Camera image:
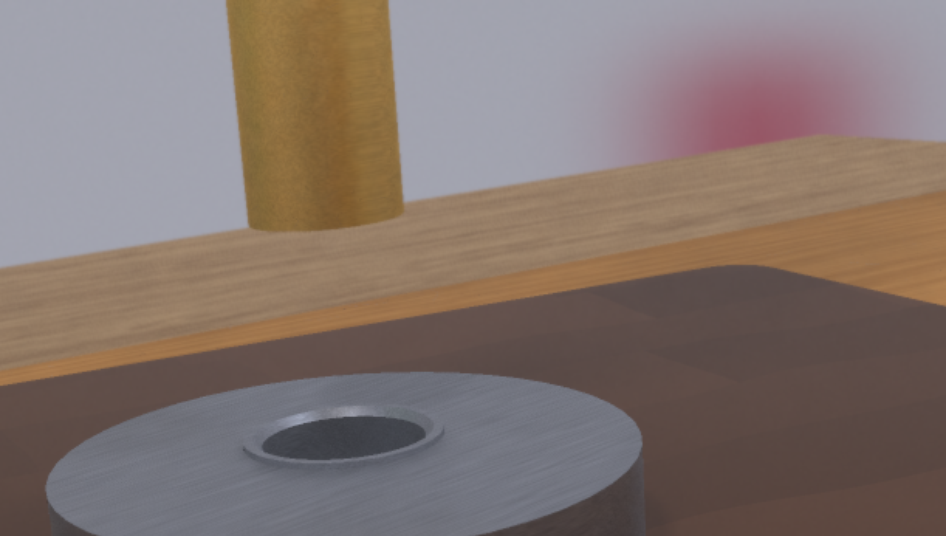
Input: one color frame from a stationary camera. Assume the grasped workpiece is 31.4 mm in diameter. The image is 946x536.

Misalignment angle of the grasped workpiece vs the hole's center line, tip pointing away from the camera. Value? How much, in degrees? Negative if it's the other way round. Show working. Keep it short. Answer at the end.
If it were straight, the grasped workpiece would be seen about 82° from end-on
It's seen about 82° from end-on
Its top leans 82 - 82 = 0°
=> 0

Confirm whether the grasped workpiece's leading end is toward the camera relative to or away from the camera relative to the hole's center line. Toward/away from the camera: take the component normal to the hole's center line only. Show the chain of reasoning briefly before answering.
Tip at (326, 217), hole at (342, 431)
Gap along the axis ≈ 42.6 mm
Pushed straight in, it lands at (343, 421)
Its miss has a component of 9.5 px away from the camera
Scale that way ≈ 1.37 px/mm
Offset = 9.5 / 1.37 = 6.9 mm
=> Away

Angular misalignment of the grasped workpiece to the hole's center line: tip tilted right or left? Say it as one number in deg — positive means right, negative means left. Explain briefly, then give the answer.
Tip at (326, 217)
30 mm back along its center line: (312, 65)
If it were straight, that would be at (312, 65)
The difference has a component of 0.0 px right
At about 5.12 px/mm, that's 0.0 / 5.12 = 0.0 mm
Its top leans asin(0.0 / 30) = 0° that way
=> 0

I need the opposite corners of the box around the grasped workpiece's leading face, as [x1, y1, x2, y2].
[248, 205, 403, 231]

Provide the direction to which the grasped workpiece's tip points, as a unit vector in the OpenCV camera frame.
[0.09, 0.97, 0.24]

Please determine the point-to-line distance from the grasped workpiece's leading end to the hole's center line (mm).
6.9
